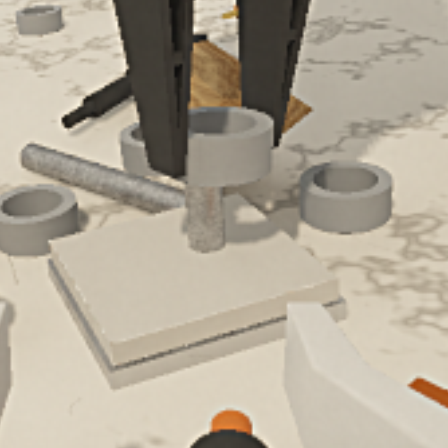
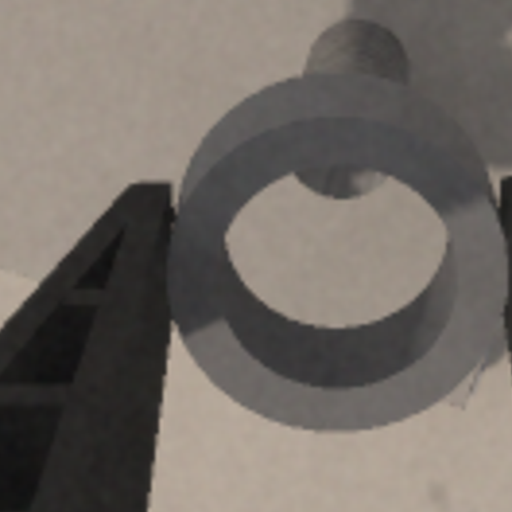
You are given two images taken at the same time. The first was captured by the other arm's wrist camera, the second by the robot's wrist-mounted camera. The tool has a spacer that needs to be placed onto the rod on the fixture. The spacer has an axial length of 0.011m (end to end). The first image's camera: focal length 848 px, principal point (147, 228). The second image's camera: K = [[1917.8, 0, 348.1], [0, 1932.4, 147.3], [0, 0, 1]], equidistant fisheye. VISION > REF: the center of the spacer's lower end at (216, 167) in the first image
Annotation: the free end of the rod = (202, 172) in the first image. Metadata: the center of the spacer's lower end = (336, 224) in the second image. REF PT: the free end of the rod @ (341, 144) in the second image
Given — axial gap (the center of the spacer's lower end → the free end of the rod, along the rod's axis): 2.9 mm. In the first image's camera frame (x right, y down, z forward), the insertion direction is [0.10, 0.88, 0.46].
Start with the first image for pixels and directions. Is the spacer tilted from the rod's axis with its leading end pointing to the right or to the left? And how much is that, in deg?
4° left
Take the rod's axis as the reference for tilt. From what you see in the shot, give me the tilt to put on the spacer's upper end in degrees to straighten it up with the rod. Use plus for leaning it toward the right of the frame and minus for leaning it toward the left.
-4°
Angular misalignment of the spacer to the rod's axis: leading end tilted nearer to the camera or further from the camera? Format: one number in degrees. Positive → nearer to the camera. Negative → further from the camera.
3
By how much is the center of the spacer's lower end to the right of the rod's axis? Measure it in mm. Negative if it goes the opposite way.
3.4
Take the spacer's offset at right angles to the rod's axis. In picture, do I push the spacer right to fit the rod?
No
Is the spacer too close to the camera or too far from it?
Too close
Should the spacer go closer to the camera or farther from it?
Farther
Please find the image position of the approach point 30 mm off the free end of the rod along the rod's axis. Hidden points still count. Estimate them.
(193, 47)
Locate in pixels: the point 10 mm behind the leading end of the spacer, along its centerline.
(216, 125)
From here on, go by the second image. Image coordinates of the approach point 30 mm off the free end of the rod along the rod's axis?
(305, 304)
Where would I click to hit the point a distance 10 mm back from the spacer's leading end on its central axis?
(337, 275)
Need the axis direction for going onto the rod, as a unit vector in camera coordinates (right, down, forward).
[0.07, -0.34, 0.94]
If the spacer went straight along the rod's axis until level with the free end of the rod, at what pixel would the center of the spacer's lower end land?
(339, 210)
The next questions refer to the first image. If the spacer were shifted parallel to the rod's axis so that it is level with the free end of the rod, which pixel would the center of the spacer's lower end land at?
(217, 178)
